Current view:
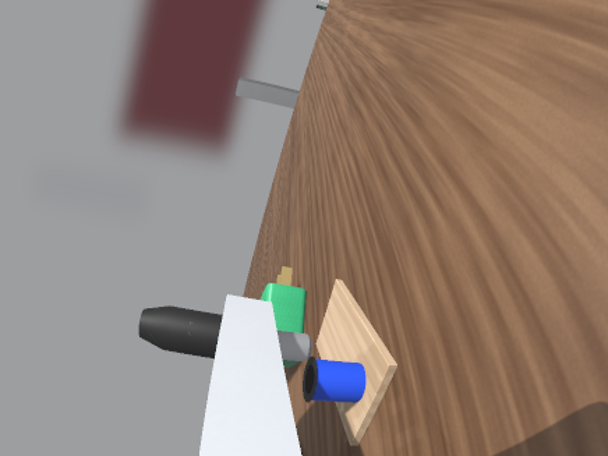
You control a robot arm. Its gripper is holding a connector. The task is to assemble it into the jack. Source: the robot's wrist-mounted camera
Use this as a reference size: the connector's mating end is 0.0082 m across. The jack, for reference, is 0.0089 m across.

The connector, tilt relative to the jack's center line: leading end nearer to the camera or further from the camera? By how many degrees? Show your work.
If it were straight, the connector would be seen about 74° from end-on
It's seen about 74° from end-on
Its back end leans 74 - 74 = 0°
=> 0°
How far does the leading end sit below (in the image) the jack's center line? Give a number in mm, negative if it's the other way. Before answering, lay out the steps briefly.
Leading end at (309, 348), jack at (309, 379)
Gap along the axis ≈ 1.4 mm
Pushed straight in, it lands at (314, 348)
Its miss has a component of 31.0 px toward the top of the picture
Scale that way ≈ 3.4 px/mm
Offset = 31.0 / 3.4 = 9.1 mm
=> -9.1
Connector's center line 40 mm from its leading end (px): (168, 328)
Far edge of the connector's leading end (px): (306, 348)
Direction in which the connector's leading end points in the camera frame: [0.96, 0.17, 0.22]
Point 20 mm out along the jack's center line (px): (240, 370)
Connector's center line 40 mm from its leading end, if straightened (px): (169, 325)
